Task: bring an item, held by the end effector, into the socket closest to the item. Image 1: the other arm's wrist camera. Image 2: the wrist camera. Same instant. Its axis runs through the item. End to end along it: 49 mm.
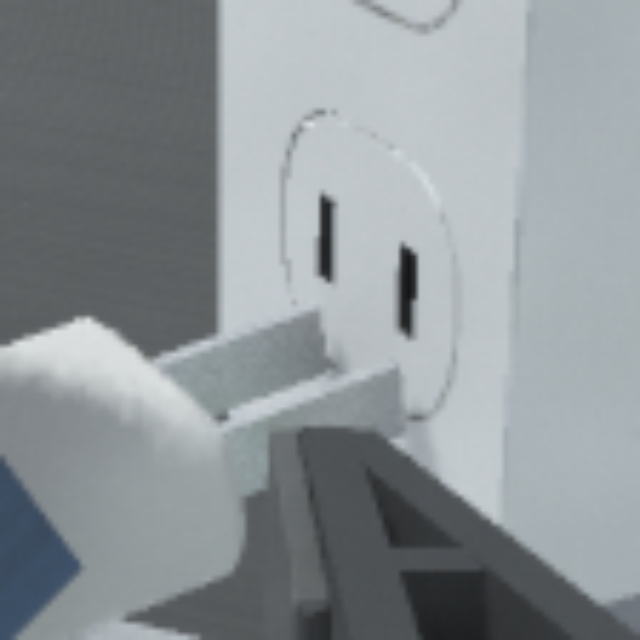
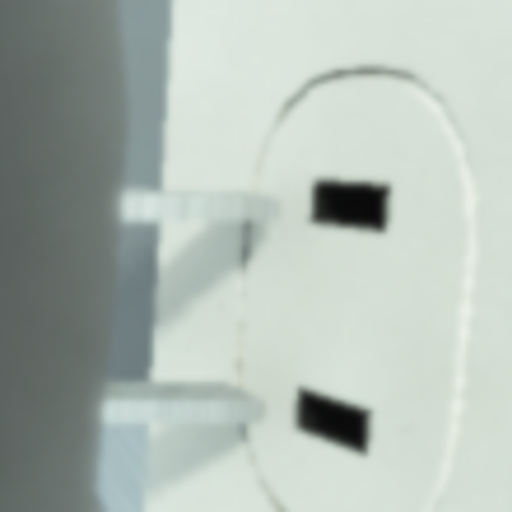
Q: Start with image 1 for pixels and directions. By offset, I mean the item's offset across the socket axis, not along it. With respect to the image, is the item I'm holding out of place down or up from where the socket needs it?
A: down

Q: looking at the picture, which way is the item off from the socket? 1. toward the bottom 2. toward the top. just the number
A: 1

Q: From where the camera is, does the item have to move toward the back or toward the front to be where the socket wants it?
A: front

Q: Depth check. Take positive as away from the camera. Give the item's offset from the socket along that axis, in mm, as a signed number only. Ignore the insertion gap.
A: +3.4

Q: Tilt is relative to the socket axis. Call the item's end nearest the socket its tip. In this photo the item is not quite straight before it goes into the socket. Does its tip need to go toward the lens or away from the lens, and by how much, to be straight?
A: Away from the lens, 4°

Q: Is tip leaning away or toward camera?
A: toward

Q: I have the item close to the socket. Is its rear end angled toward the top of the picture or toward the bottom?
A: Bottom

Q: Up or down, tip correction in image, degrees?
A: Down 7°

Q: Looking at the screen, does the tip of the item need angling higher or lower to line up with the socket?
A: Lower
